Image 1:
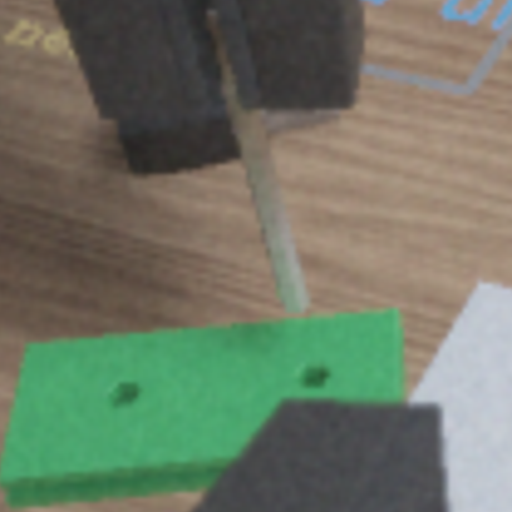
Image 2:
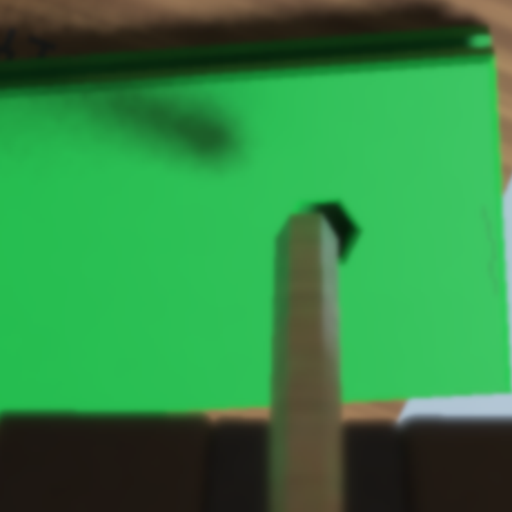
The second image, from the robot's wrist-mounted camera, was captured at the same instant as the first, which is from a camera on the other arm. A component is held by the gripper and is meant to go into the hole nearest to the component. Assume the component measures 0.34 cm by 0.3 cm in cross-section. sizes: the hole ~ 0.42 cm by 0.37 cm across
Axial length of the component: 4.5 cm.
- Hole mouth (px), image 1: (312, 374)
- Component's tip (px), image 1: (295, 305)
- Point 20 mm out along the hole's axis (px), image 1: (283, 260)
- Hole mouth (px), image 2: (321, 233)
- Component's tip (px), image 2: (305, 237)
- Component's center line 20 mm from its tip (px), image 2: (305, 398)
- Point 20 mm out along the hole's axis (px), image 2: (323, 375)
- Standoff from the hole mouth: 9.0 mm
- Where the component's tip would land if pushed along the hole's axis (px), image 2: (305, 180)
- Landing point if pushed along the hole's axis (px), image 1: (308, 354)
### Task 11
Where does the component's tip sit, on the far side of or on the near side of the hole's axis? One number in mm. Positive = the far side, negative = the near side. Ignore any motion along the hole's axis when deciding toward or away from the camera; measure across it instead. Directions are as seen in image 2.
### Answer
-3.3
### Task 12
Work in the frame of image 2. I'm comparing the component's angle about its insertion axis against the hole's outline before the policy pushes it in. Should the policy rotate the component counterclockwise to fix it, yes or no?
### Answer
Yes.
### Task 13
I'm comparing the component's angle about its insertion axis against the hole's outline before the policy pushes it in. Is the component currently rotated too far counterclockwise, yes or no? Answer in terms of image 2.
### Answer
No.
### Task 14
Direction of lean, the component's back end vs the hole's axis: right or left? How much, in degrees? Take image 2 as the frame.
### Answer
0°
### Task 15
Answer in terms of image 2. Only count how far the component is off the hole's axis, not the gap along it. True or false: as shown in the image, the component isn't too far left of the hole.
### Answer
False
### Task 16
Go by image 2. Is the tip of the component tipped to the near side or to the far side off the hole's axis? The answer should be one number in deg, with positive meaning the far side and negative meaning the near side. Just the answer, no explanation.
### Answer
-1
